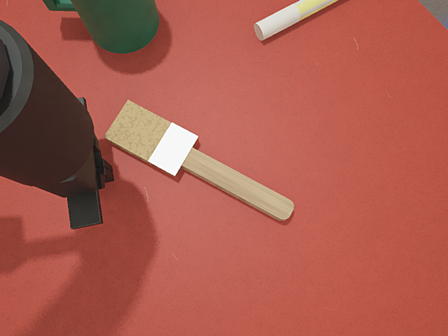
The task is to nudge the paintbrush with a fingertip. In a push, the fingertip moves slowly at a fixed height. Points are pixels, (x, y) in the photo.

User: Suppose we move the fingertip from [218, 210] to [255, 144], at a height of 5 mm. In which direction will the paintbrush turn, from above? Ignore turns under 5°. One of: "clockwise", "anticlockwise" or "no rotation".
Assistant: anticlockwise
